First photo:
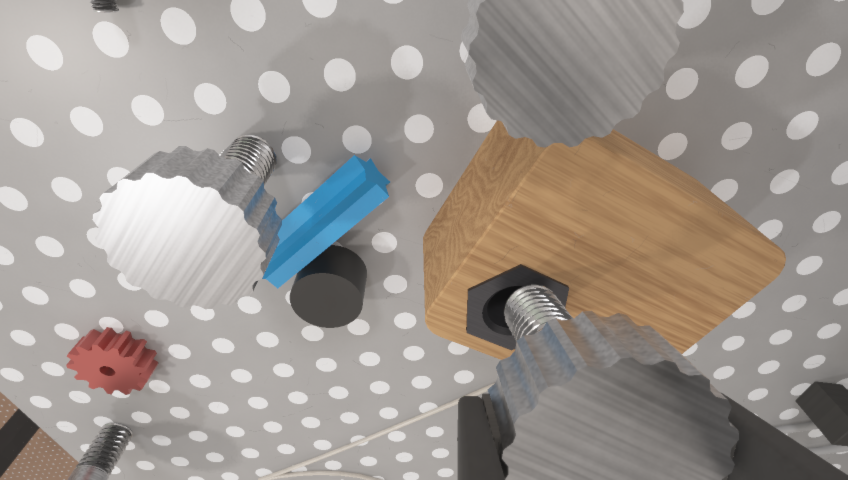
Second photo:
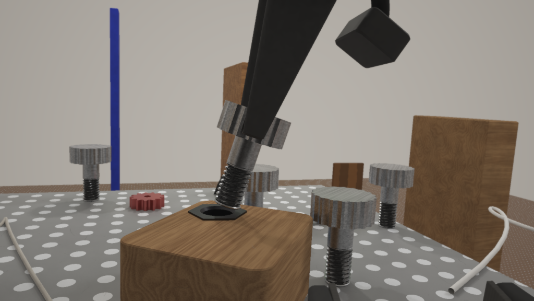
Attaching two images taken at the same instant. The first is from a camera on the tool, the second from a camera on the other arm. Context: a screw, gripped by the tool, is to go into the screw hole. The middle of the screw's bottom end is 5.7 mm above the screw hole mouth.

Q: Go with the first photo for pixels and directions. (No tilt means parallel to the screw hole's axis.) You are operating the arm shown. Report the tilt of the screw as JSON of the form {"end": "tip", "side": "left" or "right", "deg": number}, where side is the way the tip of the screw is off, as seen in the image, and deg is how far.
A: {"end": "tip", "side": "left", "deg": 5.8}
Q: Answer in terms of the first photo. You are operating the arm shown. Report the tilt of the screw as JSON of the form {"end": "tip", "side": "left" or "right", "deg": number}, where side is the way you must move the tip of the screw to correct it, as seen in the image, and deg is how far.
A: {"end": "tip", "side": "right", "deg": 5.8}
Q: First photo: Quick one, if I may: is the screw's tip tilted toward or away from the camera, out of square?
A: Away
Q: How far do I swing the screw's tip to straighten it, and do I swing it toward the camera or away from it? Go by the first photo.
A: 15.5°, toward the camera
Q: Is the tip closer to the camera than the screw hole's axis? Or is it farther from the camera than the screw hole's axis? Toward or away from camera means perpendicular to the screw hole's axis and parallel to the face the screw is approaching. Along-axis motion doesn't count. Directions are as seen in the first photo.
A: closer
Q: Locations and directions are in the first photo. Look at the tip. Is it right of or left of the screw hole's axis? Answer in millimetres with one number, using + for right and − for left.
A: 5.4
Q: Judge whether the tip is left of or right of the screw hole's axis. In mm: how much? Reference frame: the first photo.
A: 5.4 mm right
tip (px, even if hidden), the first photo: (531, 309)
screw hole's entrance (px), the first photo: (516, 311)
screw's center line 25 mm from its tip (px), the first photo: (552, 346)
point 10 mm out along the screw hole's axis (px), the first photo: (521, 330)
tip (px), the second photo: (227, 204)
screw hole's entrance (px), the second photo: (217, 210)
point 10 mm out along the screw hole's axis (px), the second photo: (218, 197)
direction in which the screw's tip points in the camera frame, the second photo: [-0.33, 0.94, 0.08]
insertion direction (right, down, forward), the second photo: [-0.05, 0.99, 0.13]
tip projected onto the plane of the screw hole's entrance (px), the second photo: (226, 212)
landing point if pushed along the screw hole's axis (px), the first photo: (527, 298)
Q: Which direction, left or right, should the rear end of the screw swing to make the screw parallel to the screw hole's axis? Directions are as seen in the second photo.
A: left
